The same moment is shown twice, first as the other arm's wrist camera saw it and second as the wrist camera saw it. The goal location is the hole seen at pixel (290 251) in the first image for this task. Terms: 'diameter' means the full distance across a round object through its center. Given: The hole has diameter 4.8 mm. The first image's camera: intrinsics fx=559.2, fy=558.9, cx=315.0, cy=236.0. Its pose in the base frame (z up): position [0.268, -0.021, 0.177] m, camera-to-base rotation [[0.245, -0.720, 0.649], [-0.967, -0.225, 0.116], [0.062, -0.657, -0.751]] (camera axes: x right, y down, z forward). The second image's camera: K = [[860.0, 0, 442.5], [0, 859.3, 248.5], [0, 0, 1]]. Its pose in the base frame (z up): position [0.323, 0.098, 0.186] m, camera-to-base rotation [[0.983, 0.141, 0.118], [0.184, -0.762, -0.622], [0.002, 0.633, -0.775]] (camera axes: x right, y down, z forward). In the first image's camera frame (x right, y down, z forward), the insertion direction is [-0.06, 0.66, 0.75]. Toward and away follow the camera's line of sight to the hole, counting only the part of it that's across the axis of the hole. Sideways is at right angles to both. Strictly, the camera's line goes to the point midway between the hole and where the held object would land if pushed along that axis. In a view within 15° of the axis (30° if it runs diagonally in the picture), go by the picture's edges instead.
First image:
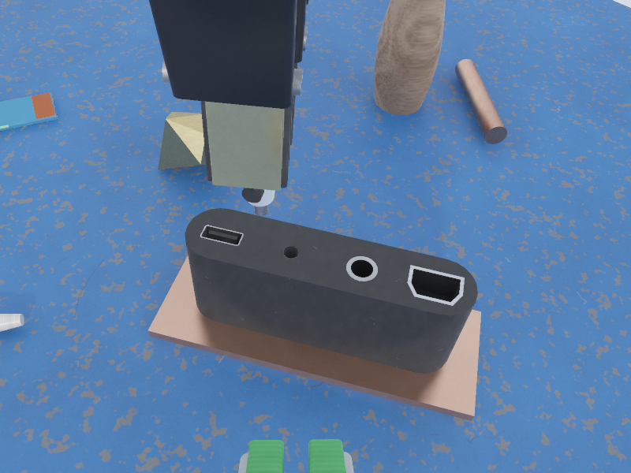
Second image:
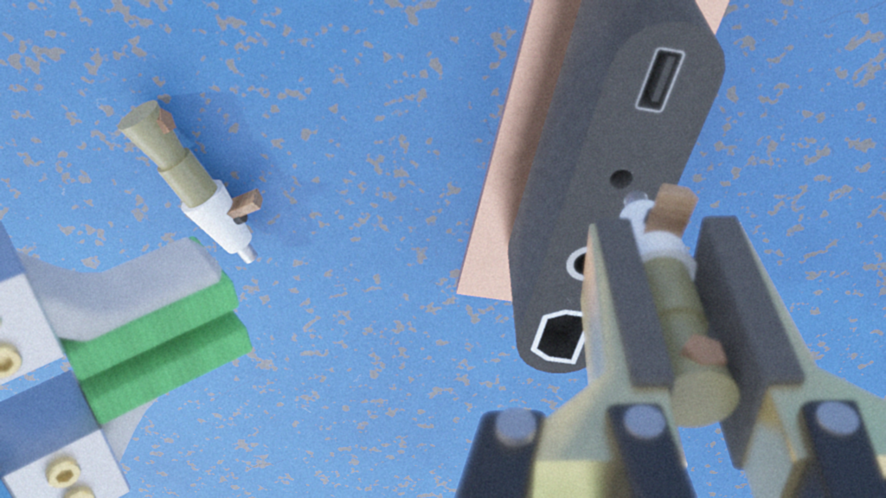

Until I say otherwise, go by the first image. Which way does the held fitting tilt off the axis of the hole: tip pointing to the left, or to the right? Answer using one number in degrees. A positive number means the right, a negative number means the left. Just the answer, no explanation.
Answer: 2
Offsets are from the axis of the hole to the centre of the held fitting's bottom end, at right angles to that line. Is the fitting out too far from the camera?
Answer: No
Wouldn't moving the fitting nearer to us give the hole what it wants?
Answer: No
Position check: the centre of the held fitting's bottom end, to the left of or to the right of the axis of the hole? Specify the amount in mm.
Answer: 9 mm left
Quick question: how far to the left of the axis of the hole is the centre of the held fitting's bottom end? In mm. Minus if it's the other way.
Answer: 9
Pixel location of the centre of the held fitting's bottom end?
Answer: [261, 210]
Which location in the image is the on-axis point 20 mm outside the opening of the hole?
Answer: [292, 207]
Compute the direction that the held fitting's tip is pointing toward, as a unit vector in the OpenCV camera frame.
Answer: [-0.02, 0.65, 0.76]
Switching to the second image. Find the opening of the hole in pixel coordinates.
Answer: [621, 179]
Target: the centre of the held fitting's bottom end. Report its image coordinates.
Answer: [635, 199]
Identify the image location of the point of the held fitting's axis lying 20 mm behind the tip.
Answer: [656, 267]
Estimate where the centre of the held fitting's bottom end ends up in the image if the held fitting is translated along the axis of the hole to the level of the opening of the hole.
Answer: [618, 142]
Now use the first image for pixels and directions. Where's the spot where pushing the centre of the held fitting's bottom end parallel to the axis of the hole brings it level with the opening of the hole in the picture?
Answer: [262, 253]
